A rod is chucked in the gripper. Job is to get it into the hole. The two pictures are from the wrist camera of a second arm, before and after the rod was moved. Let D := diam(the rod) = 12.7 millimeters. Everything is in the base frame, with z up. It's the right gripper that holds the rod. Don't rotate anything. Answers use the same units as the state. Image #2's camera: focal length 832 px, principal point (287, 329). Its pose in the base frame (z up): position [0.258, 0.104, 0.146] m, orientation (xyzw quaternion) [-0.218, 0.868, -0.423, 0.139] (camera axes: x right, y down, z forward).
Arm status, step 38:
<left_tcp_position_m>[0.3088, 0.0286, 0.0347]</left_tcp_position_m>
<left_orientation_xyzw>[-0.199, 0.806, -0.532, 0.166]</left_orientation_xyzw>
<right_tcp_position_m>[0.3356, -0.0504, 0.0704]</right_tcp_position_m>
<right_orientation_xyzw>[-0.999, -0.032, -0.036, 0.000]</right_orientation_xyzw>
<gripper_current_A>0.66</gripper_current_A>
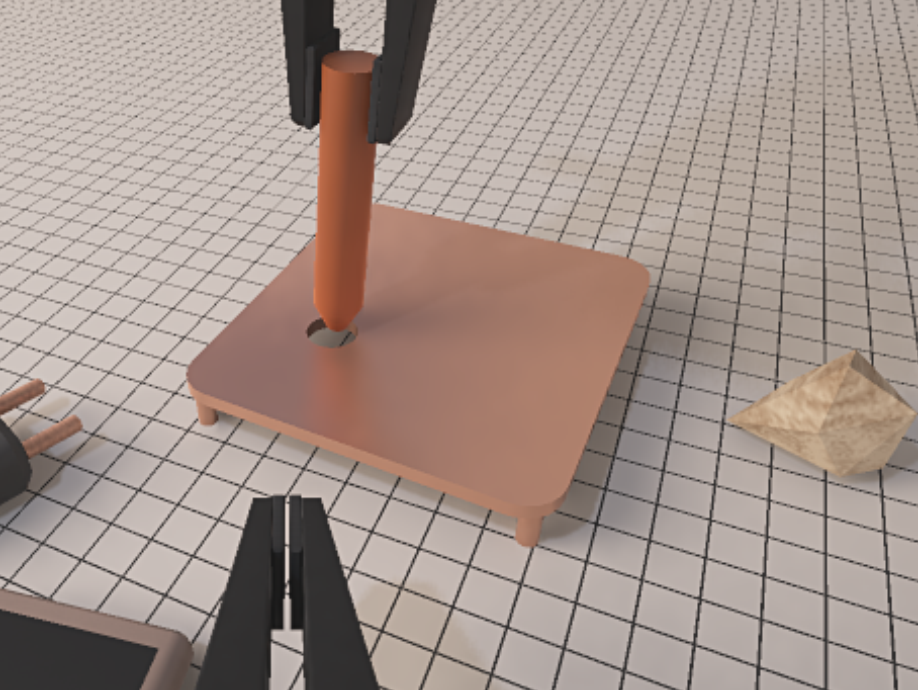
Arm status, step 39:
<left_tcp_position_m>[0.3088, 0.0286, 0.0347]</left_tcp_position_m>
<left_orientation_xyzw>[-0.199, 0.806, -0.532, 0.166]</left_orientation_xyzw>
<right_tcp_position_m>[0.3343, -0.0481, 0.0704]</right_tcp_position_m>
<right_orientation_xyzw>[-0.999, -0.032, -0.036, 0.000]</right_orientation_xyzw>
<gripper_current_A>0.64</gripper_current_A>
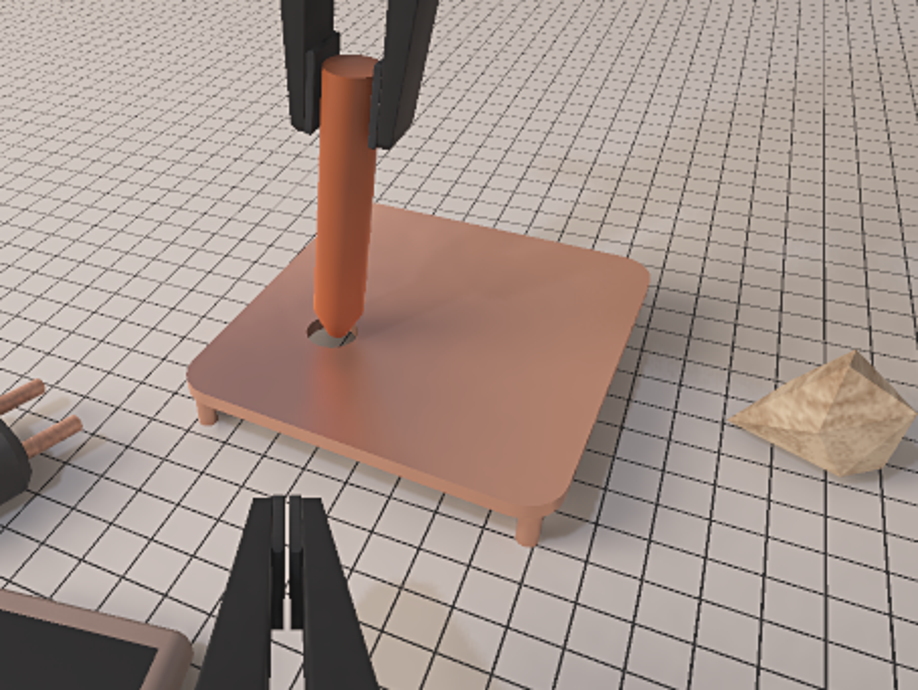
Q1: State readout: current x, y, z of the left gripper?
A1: [0.3088, 0.0286, 0.0347]

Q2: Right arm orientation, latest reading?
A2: [-0.999, -0.032, -0.036, 0.000]
